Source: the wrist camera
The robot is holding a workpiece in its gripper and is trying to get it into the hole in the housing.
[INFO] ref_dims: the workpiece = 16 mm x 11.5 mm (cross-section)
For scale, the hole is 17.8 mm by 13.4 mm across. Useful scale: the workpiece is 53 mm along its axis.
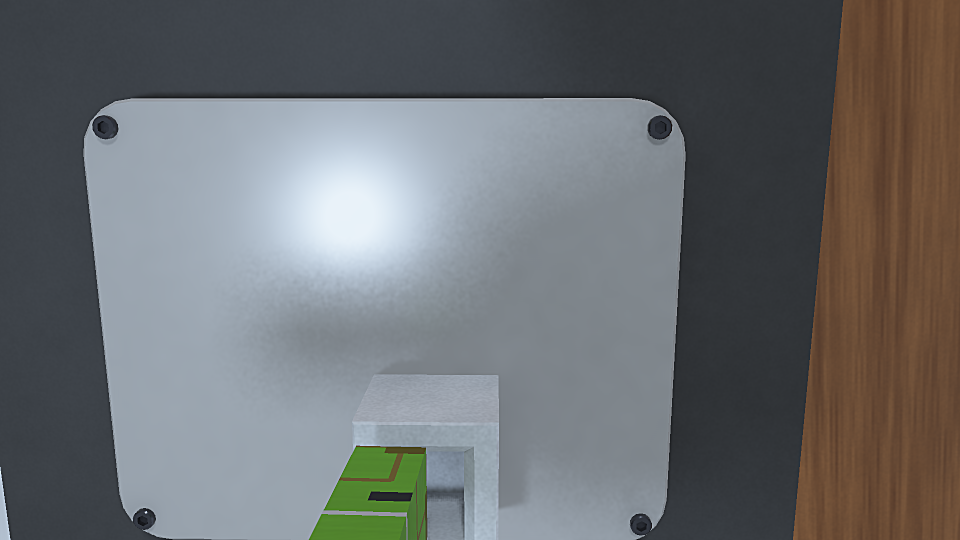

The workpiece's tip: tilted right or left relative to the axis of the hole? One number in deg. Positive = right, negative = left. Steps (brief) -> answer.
Tip at (392, 489)
10 mm back along its center line: (381, 521)
If it were straight, that would be at (384, 521)
The difference has a component of 2.2 px left
At about 6.54 px/mm, that's 2.2 / 6.54 = 0.3 mm
Its back end leans asin(0.3 / 10) = 2° that way, so its tip points right
Answer: 2
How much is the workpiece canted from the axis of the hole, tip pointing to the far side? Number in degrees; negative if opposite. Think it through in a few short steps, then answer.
If it were straight, the workpiece would be seen about 29° from end-on
It's seen about 30° from end-on
Its back end leans 30 - 29 = 1° to the far side, so its tip points to the near side
Answer: -1
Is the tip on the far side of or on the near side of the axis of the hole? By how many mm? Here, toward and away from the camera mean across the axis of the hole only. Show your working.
Tip at (392, 489), hole at (426, 502)
Gap along the axis ≈ 8.3 mm
Pushed straight in, it lands at (399, 466)
Its miss has a component of 29.4 px to the near side
Scale that way ≈ 5.17 px/mm
Offset = 29.4 / 5.17 = 5.7 mm
Answer: 5.7 mm to the near side
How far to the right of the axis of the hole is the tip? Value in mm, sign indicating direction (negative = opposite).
-6.1
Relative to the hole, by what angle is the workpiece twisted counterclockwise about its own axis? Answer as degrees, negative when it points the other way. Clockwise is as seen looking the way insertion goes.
0
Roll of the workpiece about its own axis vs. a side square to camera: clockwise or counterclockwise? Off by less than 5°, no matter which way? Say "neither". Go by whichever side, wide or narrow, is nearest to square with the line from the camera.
counterclockwise
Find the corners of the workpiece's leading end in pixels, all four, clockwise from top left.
(361, 447), (422, 449), (423, 530), (364, 528)
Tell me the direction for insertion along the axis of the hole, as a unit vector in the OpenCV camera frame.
[0.02, -0.20, 0.98]
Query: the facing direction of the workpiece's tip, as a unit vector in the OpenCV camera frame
[0.06, -0.20, 0.98]
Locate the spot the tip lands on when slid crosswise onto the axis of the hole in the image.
(421, 527)
